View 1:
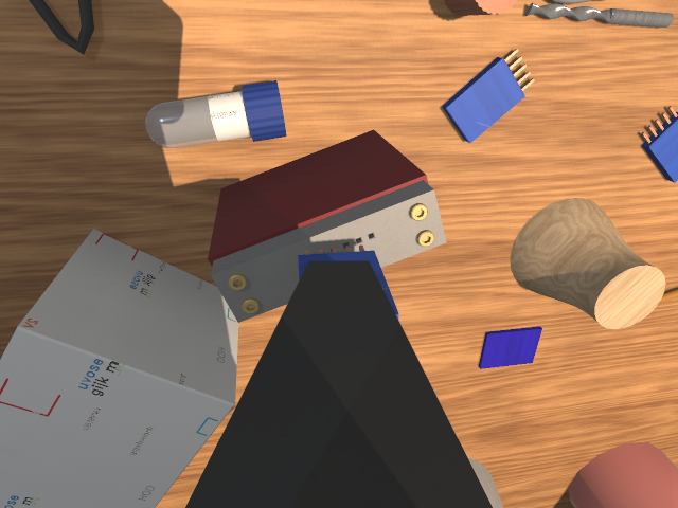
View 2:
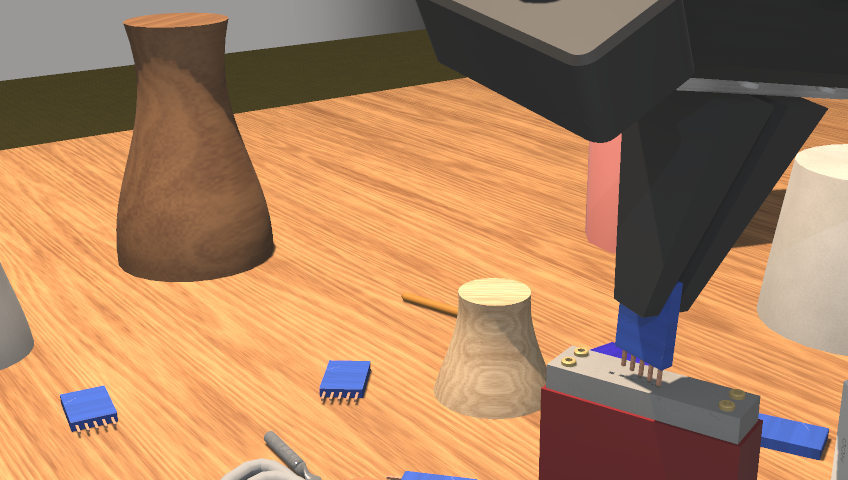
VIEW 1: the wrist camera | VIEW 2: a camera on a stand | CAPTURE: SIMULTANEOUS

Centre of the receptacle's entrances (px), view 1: [346, 245]
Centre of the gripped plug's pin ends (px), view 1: [333, 248]
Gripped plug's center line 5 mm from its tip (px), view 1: [335, 257]
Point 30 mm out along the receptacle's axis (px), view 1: [374, 310]
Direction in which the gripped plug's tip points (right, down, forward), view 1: [-0.11, -0.46, 0.88]
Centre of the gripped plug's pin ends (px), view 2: [640, 375]
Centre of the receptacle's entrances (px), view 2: [632, 378]
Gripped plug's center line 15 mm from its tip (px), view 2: [646, 330]
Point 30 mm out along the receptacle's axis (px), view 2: [638, 286]
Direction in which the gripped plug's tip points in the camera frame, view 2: [-0.03, 0.92, 0.39]
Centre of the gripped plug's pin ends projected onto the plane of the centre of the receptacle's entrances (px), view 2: [640, 383]
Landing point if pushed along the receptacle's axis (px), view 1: [332, 243]
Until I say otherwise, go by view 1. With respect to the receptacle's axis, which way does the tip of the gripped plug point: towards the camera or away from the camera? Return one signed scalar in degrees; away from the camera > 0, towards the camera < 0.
1
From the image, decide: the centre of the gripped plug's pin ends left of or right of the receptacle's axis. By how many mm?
Left, 3.3 mm
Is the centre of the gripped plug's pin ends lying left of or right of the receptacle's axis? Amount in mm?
Left, 3.3 mm
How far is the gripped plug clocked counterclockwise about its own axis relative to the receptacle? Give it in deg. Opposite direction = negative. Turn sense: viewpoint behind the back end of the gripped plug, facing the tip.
-18
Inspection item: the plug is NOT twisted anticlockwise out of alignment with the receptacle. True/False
True
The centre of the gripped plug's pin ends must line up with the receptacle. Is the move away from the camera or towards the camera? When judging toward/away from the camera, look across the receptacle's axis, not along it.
Away
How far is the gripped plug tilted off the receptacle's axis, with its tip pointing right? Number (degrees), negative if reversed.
4
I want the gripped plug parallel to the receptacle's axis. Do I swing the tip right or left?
Left
